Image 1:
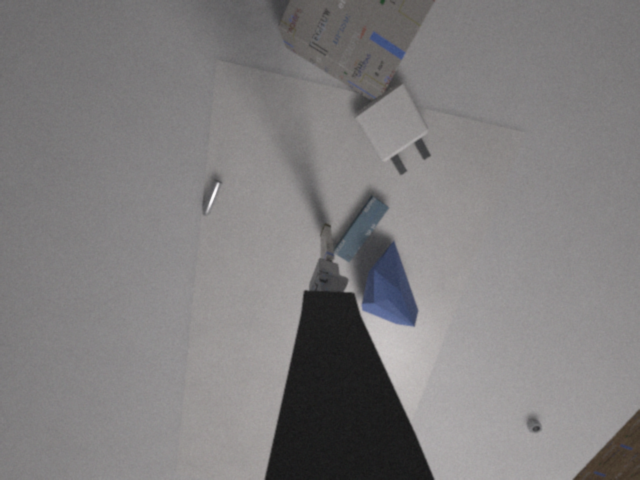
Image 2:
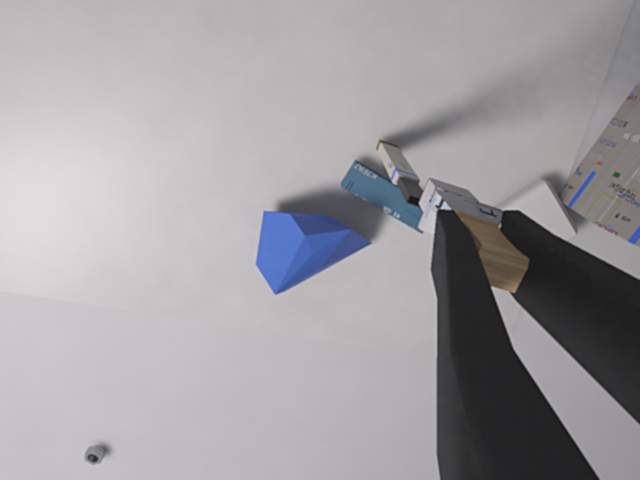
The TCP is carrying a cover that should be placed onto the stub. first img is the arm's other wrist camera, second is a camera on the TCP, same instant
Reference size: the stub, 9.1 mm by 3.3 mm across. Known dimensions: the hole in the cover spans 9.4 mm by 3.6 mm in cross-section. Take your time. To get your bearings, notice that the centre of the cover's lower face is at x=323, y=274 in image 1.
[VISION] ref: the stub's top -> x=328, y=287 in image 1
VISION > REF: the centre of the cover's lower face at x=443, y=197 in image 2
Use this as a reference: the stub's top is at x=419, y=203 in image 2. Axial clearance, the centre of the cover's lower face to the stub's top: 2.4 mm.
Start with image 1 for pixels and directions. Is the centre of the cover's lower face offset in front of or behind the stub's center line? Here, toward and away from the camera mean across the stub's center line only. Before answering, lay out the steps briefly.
Image 1: leading end at x=323, y=274, stub at x=328, y=287
Image 2: leading end at x=443, y=197, stub at x=419, y=203
Let g be the gap along the axis, d the offset away from image 1's camera, and s the offset to the right in image 1
s ≈ -2.6 mm
In image 1 it looks -7.1 mm out along the axis: 0.45 g + 0.89 d + 0.01 s = -7.1
In image 2 it looks 2.6 mm out along the axis: 0.35 g - 0.43 d + 0.83 s = 2.6
Solving: g = 2.4 mm, d = -9.1 mm
Answer: In front

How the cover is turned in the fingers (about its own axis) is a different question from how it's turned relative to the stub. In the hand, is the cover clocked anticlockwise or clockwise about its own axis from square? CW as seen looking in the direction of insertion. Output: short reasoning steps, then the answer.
Across its leading end, its midline runs from x=314, y=271 to x=333, y=277
Square in the fingers, that would run from x=313, y=273 to x=333, y=274
So it's rolled about 17° clockwise
Answer: Clockwise

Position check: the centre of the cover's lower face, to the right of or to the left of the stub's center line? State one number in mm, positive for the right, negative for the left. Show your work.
Leading end at x=323, y=274, stub at x=328, y=287
Gap along the axis ≈ 2.4 mm
Pushed straight on, it lands at x=323, y=272
Its miss has a component of 4.6 px to the left
Scale that way ≈ 1.79 px/mm
Offset = 4.6 / 1.79 = 2.6 mm
Answer: -2.6

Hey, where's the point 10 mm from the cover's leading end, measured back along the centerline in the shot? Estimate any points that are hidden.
x=323, y=282

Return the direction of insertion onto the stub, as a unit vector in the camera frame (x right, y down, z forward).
[0.00, -0.31, 0.95]

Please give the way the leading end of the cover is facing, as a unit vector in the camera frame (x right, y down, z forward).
[0.00, -0.31, 0.95]

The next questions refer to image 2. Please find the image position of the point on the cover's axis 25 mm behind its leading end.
x=459, y=218

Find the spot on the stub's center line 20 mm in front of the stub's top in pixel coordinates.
x=428, y=220

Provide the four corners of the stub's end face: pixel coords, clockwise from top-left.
x=411, y=198, x=428, y=204, x=426, y=208, x=409, y=202

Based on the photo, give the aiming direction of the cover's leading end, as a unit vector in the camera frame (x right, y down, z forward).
[0.01, -0.37, 0.93]

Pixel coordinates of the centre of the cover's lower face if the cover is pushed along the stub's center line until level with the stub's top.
x=442, y=195
